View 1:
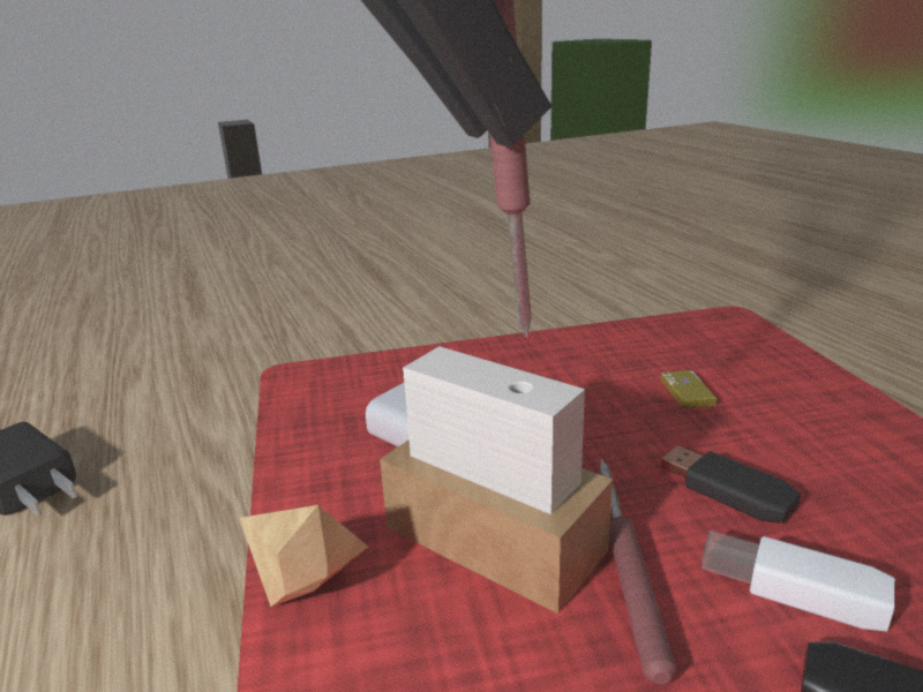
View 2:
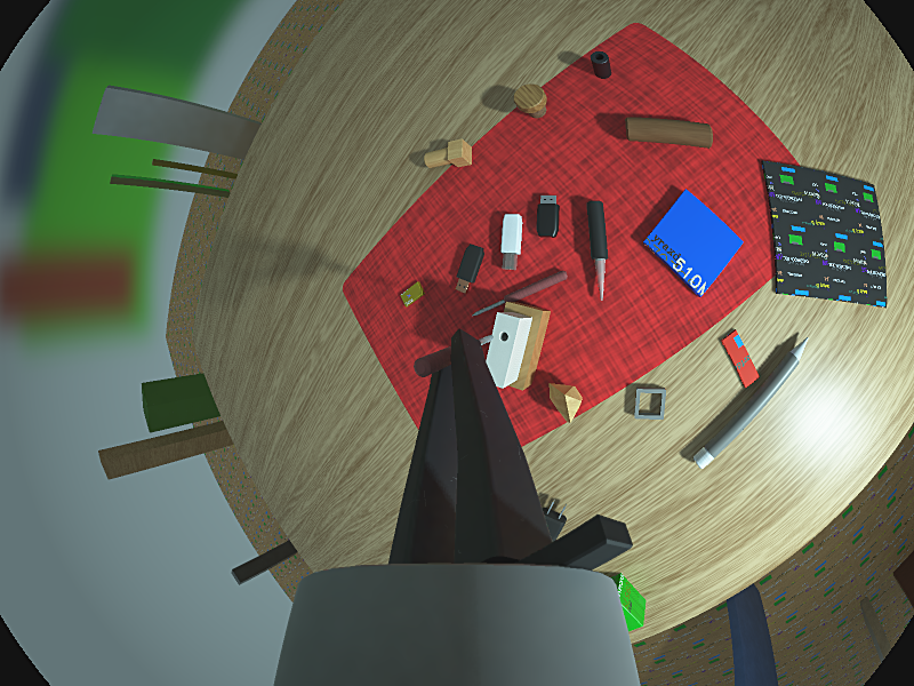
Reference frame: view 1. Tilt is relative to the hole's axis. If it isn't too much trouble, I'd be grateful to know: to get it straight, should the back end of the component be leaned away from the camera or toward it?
Away
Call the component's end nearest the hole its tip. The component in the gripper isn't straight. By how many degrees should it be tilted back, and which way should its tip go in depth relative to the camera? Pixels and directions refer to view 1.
3°, tip toward the camera
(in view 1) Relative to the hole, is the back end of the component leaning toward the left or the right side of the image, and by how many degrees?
Toward the left side, 5 degrees
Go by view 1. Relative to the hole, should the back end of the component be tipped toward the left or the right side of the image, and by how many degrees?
Toward the right side, 5 degrees
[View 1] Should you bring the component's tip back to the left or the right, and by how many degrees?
The left, 5°
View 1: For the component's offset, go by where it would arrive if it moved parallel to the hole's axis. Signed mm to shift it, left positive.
1.7 mm
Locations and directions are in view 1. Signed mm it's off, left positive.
-1.7 mm
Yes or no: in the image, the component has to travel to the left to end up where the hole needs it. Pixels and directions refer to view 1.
Yes
